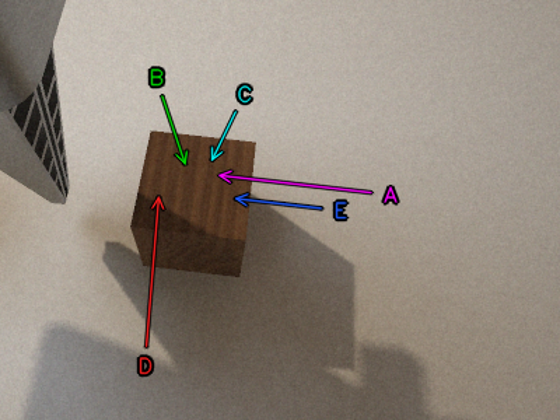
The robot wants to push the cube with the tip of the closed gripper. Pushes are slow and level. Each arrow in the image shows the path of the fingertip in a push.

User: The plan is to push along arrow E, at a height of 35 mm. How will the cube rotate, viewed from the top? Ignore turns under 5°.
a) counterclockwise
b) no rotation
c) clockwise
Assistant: b
